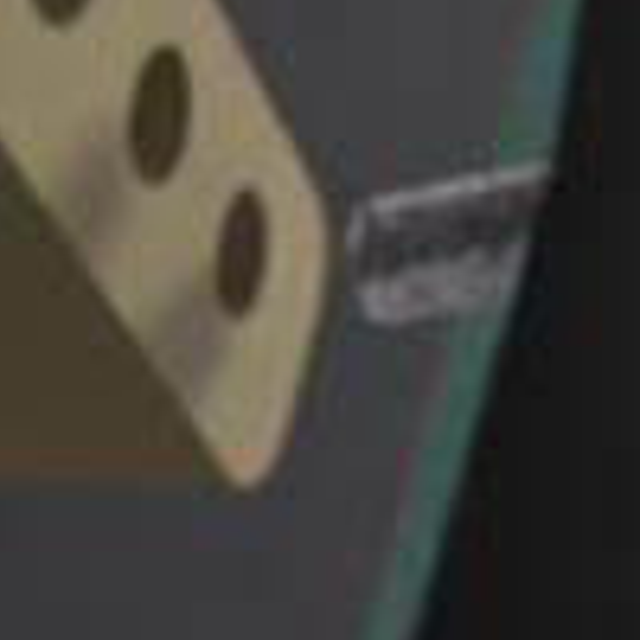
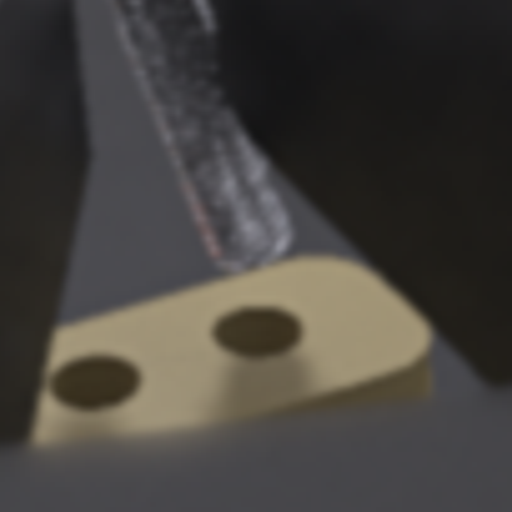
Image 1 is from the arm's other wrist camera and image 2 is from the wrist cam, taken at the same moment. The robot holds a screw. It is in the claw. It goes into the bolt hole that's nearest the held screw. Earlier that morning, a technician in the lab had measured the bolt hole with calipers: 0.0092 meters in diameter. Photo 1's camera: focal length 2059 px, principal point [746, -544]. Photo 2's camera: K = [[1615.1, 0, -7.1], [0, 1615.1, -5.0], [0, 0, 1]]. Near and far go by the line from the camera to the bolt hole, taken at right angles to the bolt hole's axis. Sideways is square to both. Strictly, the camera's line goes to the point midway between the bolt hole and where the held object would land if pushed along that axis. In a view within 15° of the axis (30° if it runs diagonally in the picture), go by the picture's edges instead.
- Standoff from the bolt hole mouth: 10.2 mm
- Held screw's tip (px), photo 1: [375, 261]
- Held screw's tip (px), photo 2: [251, 246]
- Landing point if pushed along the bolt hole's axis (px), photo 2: [258, 335]
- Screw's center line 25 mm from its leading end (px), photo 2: [166, 26]

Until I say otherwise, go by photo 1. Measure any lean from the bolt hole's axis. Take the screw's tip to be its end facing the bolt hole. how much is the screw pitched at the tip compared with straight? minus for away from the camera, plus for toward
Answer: -11.0°
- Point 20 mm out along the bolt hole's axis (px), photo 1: [513, 257]
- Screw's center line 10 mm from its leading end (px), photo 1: [502, 236]
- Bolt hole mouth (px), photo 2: [257, 331]
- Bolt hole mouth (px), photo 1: [242, 253]

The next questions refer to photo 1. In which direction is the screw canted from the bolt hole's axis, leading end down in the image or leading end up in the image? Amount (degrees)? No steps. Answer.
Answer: Down, 9.9°

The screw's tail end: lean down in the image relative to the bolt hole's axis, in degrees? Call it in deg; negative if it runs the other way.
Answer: -9.9
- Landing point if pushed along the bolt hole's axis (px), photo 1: [239, 259]
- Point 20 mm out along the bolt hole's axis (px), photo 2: [245, 152]
